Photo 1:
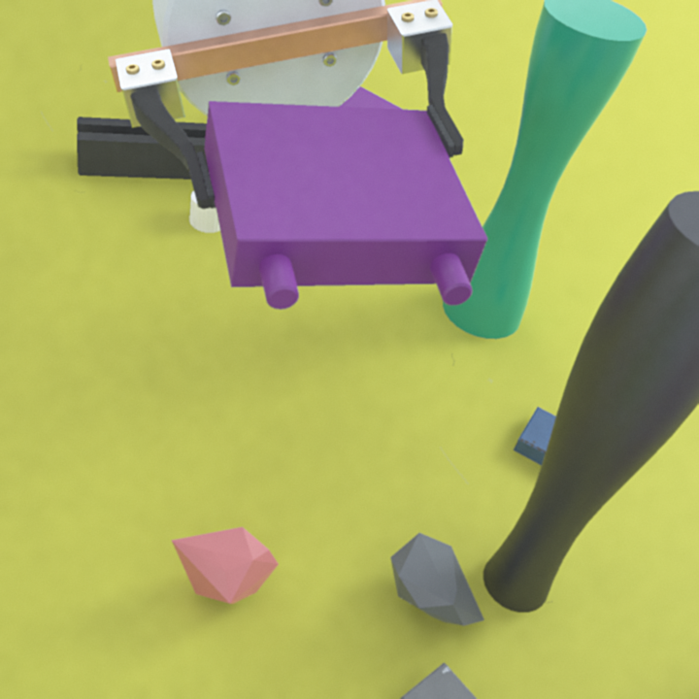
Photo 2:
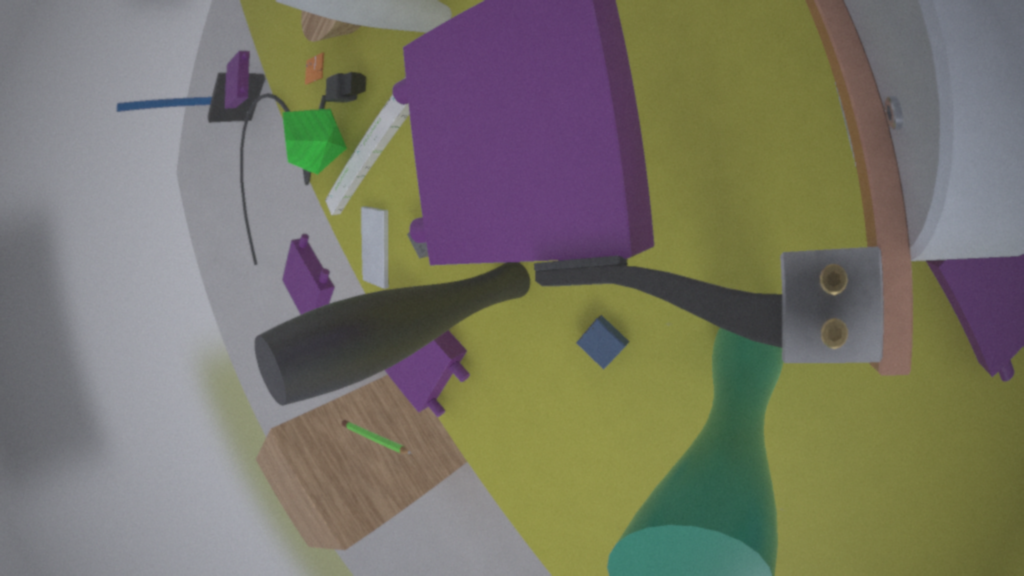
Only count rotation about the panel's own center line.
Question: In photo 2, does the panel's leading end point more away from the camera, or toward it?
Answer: Away
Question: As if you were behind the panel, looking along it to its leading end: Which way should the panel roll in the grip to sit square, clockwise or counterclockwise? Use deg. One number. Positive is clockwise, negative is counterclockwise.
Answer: 14
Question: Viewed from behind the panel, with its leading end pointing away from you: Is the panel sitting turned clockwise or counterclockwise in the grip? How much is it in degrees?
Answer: Counterclockwise, 14 degrees
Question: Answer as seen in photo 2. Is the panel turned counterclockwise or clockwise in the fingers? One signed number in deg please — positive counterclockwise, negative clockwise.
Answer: 14
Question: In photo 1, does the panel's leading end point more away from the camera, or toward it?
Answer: Toward
